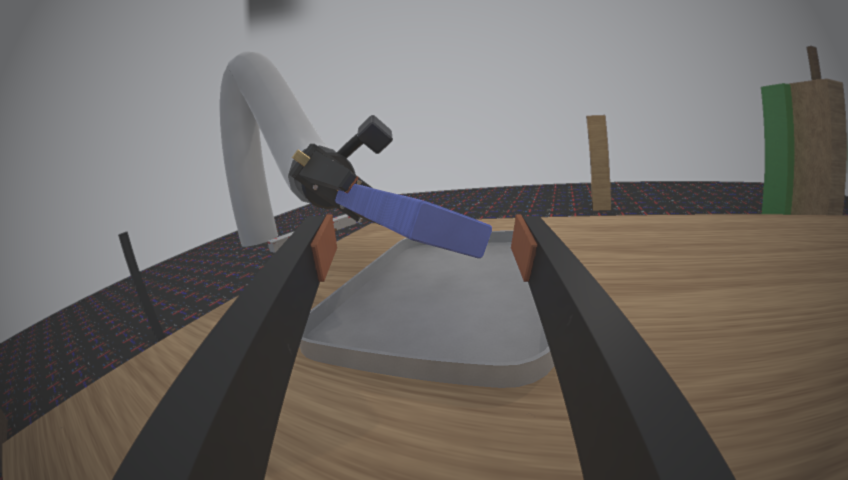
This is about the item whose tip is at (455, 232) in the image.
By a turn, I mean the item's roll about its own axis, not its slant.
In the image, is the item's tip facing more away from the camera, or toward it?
toward
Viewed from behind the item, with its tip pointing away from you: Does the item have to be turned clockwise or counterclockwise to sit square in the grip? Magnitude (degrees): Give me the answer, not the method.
counterclockwise, 17°
